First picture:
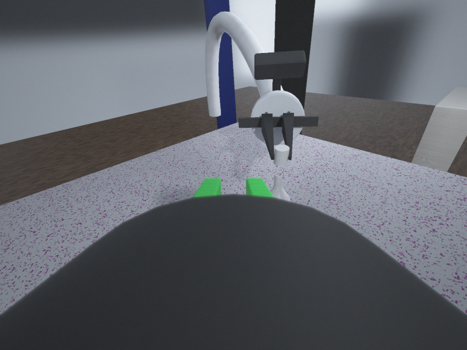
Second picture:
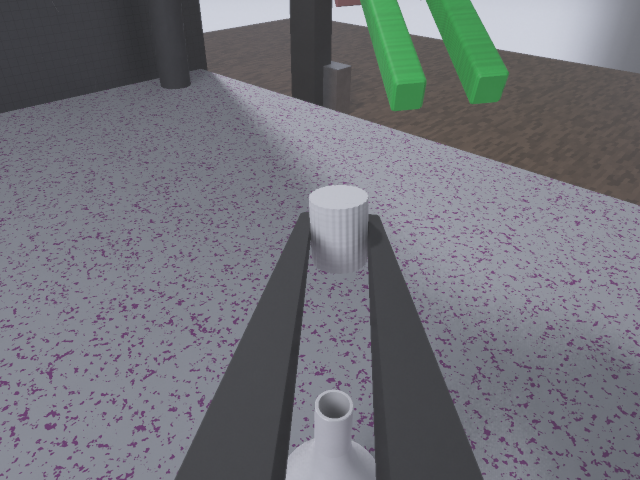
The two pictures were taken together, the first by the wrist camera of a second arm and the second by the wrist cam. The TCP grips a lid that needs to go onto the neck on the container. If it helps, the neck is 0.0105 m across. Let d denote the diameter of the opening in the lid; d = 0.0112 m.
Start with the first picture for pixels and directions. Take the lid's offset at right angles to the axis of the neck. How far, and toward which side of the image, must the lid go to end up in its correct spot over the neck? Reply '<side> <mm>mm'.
left 1.6mm
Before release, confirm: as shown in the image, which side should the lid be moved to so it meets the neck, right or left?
Left
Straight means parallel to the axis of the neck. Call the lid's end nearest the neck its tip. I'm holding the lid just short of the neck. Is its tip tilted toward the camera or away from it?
Away from the camera.
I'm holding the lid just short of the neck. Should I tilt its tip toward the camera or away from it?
Toward the camera.
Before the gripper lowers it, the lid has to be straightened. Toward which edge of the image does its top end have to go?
Left
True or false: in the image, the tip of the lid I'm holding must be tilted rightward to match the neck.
True
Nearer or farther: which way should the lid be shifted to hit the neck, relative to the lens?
Farther
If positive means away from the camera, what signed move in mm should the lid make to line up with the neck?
+25.1 mm
